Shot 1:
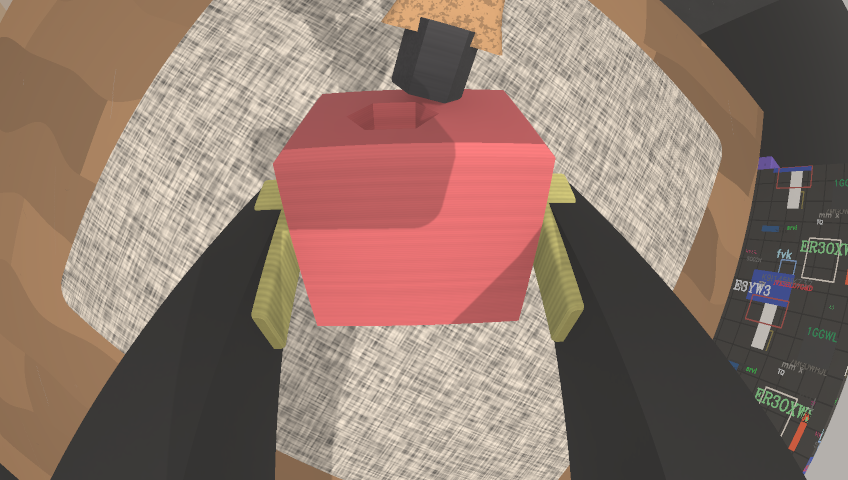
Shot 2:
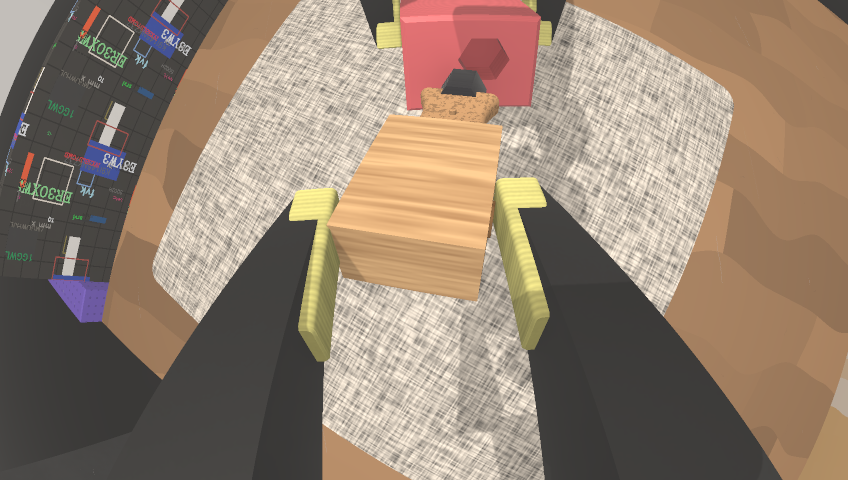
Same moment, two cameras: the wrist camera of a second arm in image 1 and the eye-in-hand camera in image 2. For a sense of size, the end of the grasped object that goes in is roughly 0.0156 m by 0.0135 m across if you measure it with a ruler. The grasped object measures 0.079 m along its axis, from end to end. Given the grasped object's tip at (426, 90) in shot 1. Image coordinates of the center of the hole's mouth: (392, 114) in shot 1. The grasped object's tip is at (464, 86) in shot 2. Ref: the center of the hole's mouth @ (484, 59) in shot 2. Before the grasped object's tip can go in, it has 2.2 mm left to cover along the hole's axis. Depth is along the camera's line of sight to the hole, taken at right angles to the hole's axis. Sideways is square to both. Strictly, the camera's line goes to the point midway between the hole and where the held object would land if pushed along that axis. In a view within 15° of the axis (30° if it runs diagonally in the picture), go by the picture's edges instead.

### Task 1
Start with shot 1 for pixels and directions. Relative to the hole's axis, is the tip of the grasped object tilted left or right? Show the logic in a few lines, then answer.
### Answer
Tip at (426, 90)
10 mm back along its center line: (439, 46)
If it were straight, that would be at (425, 45)
The difference has a component of 13.4 px right
At about 4.89 px/mm, that's 13.4 / 4.89 = 2.7 mm
Its tail end leans asin(2.7 / 10) = 16° that way, so its tip points left
=> Left
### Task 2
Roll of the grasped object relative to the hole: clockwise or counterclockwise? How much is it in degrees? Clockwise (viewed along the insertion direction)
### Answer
1 degree clockwise
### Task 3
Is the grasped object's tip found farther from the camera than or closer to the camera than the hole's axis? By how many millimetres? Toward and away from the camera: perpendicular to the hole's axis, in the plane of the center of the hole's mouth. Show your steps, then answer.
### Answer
Shot 1: tip at (426, 90), hole at (392, 114)
Shot 2: tip at (464, 86), hole at (484, 59)
Let g be the gap along the axis, d the offset away from shot 1's camera, and s the offset to the right in shot 1
s ≈ 6.9 mm
In shot 1 it looks 4.9 mm out along the axis: 0.94 g + 0.33 d - 0.02 s = 4.9
In shot 2 it looks 5.4 mm out along the axis: 0.4 g + 0.82 d - 0.42 s = 5.4
Solving: g = 2.2 mm, d = 9.1 mm
=> 9.1 mm farther
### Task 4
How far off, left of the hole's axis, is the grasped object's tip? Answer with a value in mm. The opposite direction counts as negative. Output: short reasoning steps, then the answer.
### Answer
Tip at (426, 90), hole at (392, 114)
Gap along the axis ≈ 2.2 mm
Pushed straight in, it lands at (426, 100)
Its miss has a component of 33.9 px right
Scale that way ≈ 4.89 px/mm
Offset = 33.9 / 4.89 = 6.9 mm
=> -6.9
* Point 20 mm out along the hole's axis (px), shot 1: (388, 12)
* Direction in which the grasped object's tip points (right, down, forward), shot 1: [-0.27, 0.76, 0.59]
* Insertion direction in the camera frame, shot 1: [0.01, 0.78, 0.62]
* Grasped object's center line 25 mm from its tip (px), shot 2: (453, 121)
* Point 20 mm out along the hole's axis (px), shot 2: (496, 83)
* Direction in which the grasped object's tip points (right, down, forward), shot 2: [0.22, -0.74, 0.64]
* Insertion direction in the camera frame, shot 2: [-0.05, -0.74, 0.67]
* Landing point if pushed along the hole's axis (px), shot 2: (463, 83)
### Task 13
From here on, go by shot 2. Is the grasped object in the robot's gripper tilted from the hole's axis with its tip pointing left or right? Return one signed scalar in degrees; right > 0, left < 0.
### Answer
15
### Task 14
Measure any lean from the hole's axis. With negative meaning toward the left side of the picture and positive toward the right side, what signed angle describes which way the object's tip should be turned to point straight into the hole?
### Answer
-15°
